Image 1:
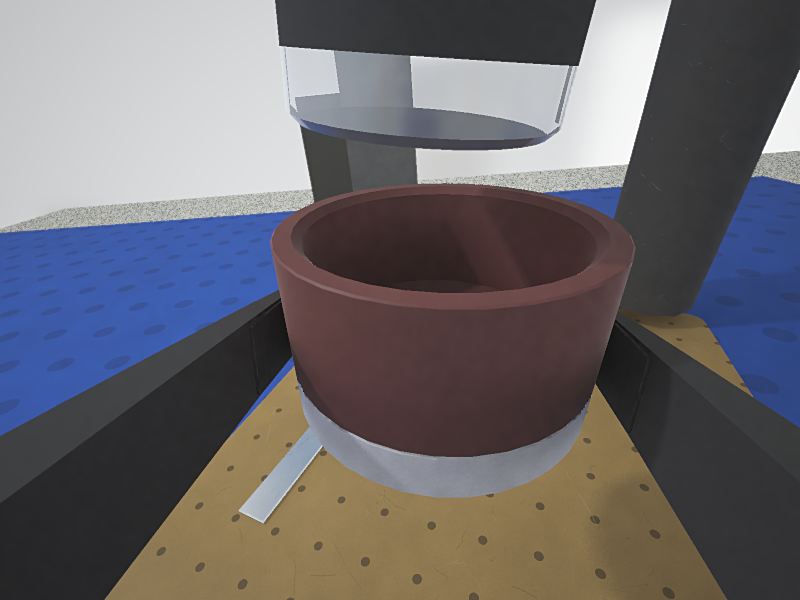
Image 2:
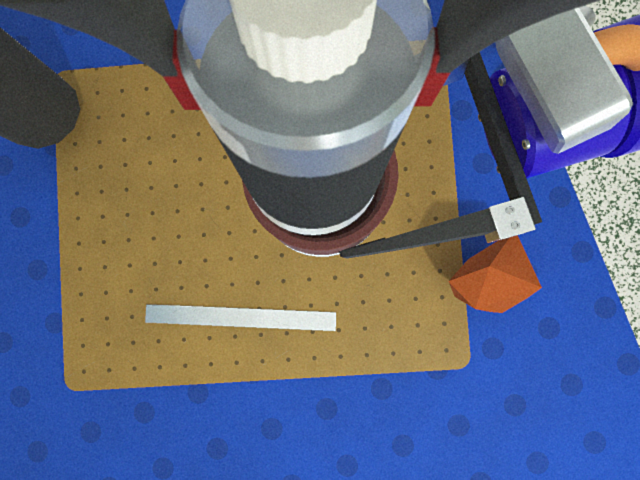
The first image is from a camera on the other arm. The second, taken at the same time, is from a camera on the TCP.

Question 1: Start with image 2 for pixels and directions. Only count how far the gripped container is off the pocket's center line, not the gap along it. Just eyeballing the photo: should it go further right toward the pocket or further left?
It should go further right.
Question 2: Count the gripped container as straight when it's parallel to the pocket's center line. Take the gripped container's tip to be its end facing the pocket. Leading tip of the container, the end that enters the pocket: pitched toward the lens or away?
Toward the lens
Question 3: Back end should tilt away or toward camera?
toward
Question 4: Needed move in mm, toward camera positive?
-6.3 mm
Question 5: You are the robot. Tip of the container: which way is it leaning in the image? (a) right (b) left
b
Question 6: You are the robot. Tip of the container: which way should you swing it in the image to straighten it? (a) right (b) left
a
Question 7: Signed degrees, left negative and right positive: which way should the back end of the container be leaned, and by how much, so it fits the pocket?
-2°
